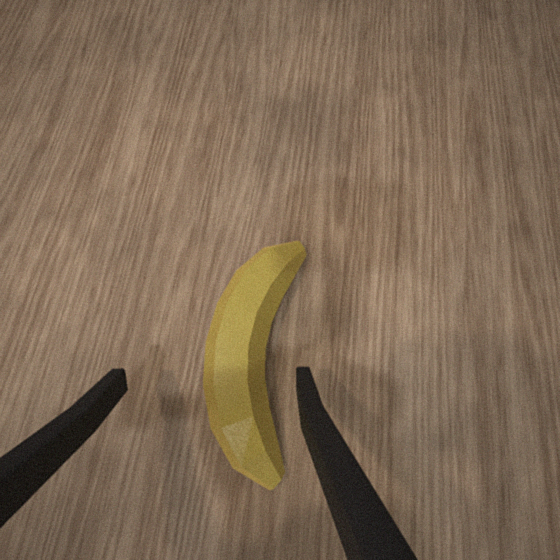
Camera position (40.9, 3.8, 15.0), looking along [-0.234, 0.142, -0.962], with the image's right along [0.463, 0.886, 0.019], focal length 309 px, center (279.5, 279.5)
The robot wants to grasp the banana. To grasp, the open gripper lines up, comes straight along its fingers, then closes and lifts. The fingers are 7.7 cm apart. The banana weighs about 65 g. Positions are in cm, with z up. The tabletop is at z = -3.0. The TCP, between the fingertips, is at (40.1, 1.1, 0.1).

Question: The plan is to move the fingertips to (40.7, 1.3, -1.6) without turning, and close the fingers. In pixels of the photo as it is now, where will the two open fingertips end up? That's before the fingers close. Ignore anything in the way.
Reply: (150, 388) and (302, 387)

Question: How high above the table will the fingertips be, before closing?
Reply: 1.4 cm

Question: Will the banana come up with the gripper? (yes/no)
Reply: yes
